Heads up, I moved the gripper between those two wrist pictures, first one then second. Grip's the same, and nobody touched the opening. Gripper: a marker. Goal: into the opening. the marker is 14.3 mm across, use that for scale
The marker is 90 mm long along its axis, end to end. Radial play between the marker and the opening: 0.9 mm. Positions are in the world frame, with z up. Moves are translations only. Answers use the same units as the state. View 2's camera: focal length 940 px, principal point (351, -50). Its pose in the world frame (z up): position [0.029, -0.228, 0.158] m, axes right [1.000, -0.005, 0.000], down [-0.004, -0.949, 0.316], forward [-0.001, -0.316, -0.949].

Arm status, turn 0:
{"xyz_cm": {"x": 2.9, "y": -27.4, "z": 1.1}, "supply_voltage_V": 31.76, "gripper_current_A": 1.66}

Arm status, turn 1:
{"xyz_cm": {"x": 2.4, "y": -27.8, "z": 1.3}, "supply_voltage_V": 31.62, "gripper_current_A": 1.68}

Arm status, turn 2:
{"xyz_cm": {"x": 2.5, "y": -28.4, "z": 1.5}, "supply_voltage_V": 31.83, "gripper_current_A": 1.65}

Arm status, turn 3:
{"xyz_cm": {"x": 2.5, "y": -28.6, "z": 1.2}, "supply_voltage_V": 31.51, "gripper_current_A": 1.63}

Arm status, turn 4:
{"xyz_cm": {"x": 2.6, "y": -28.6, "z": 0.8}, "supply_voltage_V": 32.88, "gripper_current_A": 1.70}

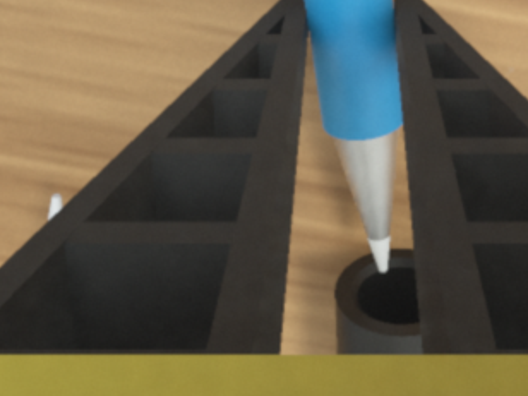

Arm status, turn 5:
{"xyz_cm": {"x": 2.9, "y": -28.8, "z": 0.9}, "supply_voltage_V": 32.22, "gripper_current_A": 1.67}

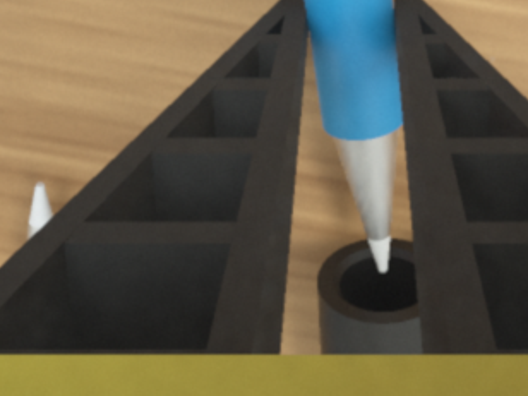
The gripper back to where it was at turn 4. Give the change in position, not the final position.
{"x": -0.3, "y": 0.2, "z": -0.1}

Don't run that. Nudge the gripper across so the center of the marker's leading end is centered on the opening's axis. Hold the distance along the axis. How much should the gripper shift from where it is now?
{"x": 0.0, "y": 0.0, "z": -0.1}

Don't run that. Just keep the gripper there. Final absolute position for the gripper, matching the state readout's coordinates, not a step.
{"x": 2.9, "y": -28.8, "z": 0.9}
